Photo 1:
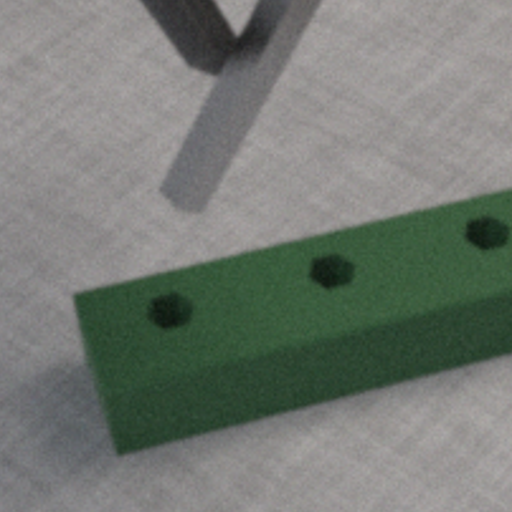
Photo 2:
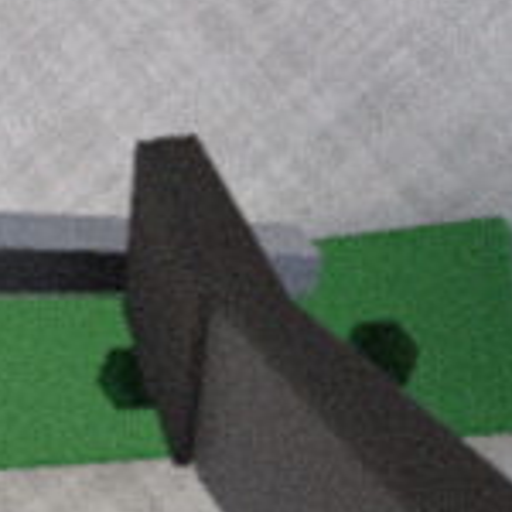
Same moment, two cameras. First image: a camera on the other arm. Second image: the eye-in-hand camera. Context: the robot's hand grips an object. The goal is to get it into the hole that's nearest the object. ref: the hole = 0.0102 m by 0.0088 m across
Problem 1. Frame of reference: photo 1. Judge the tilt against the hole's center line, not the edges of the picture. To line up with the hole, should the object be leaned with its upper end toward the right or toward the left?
Its upper end should be leaned toward the left.
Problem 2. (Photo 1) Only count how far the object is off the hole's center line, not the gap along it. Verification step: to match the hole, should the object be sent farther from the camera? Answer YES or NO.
YES
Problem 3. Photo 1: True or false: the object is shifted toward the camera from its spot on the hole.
True
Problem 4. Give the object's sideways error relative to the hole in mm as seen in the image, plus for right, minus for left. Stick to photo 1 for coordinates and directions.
+4.3 mm
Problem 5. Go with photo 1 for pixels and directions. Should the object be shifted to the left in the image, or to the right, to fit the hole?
It should be shifted to the left.
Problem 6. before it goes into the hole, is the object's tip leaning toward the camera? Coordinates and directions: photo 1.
yes
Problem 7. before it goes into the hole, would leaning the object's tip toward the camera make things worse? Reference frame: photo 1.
yes
